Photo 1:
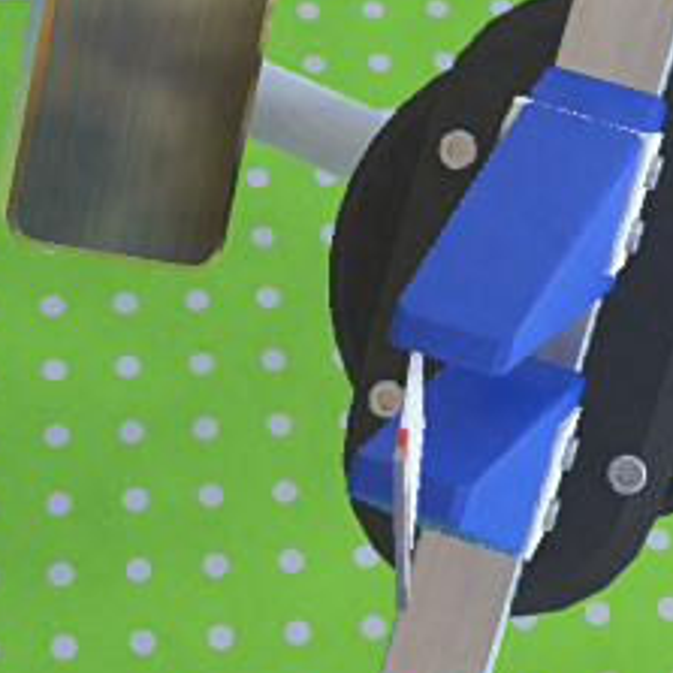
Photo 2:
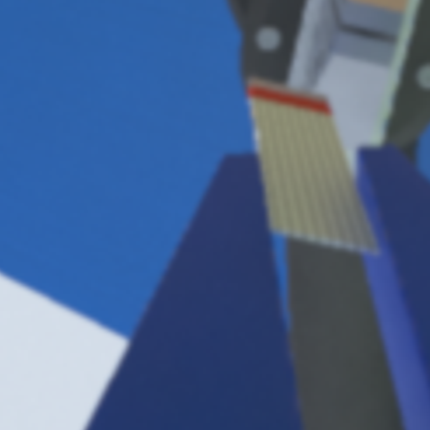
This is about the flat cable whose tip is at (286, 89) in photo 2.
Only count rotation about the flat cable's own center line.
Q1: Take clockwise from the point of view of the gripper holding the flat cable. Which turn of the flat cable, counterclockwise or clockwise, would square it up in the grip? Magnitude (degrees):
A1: counterclockwise, 16°

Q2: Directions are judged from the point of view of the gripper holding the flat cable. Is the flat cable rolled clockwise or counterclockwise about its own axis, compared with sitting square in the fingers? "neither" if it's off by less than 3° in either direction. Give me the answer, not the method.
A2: clockwise

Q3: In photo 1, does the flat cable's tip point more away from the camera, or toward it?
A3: toward

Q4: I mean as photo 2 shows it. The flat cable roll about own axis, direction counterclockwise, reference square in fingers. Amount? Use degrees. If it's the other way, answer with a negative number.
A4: -16
